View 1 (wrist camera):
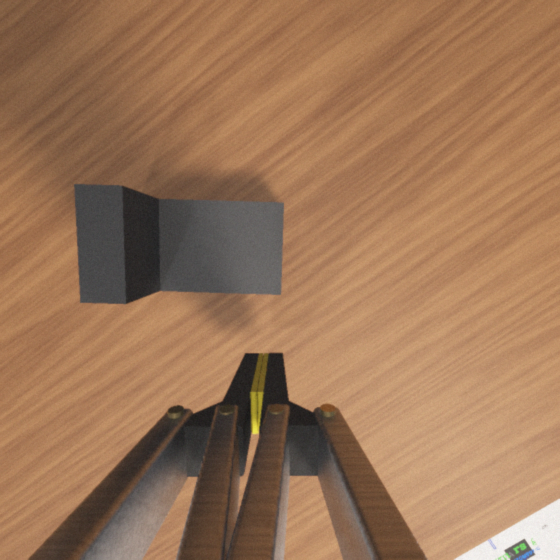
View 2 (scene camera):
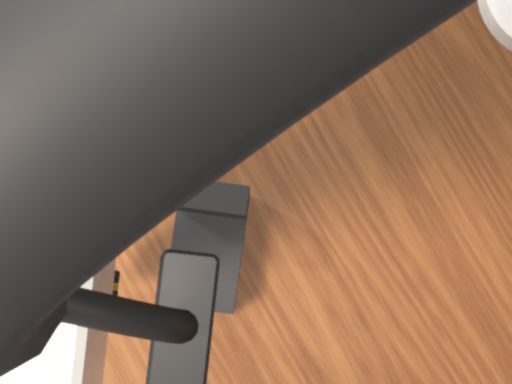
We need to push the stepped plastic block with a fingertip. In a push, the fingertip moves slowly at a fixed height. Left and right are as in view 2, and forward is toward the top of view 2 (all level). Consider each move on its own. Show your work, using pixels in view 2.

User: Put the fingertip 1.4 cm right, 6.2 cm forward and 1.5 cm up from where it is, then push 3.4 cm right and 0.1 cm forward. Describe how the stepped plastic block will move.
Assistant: Center of mass: (208, 233)
Path: (127, 180) to (184, 178)
Looking along the push, its line passes 3.1 cm left of the center of mass.
Pushing on the left turns it clockwise.
Answer: It slides, and turns clockwise by about 15° (seen from above).

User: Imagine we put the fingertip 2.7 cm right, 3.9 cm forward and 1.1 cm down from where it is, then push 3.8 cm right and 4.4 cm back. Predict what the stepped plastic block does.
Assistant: Center of mass: (208, 233)
Path: (153, 223) to (215, 293)
Looking along the push, its line passes 2.2 cm right of the center of mass.
Pushing on the right turns it counterclockwise.
Answer: It slides, and turns counterclockwise by about 40° (seen from above).

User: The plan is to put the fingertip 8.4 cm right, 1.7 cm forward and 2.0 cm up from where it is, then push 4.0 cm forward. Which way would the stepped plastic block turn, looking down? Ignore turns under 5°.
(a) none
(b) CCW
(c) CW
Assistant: Center of mass: (208, 233)
Path: (244, 256) to (243, 187)
Looking along the push, its line passes 2.2 cm right of the center of mass.
Pushing on the right turns it counterclockwise.
Answer: b

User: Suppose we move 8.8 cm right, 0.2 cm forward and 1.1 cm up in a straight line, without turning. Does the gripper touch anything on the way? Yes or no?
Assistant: Path of the gripper's tip: (105, 285) to (251, 281)
Height above the table: 2.1 cm to 3.2 cm
Nothing is in the way.
Answer: No

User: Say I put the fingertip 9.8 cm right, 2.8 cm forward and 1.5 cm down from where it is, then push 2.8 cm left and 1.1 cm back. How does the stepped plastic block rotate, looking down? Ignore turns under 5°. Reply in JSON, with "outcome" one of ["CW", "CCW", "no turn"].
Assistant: Center of mass: (208, 233)
Path: (267, 241) to (222, 258)
Looking along the push, its line passes 1.8 cm left of the center of mass.
Pushing on the left turns it clockwise.
Answer: {"outcome": "CW"}

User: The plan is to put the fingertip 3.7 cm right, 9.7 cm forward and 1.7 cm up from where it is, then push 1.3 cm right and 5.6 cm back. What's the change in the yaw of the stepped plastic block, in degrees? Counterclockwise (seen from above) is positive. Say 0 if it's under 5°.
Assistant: Center of mass: (208, 233)
Path: (166, 121) to (186, 215)
Looking along the push, its line passes 1.0 cm right of the center of mass.
Pushing on the right turns it counterclockwise.
Answer: 13

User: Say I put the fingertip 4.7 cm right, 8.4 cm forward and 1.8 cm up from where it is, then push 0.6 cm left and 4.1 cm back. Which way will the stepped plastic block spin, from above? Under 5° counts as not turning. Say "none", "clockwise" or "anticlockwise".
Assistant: Center of mass: (208, 233)
Path: (181, 143) to (171, 212)
Looking along the push, its line passes 2.2 cm right of the center of mass.
Pushing on the right turns it counterclockwise.
Answer: anticlockwise

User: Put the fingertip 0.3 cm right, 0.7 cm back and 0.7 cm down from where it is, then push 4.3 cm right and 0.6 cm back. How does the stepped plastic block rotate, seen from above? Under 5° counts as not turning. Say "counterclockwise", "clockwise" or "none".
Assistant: Center of mass: (208, 233)
Path: (112, 297) to (182, 306)
Looking along the push, its line passes 4.7 cm right of the center of mass.
Pushing on the right turns it counterclockwise.
Answer: counterclockwise
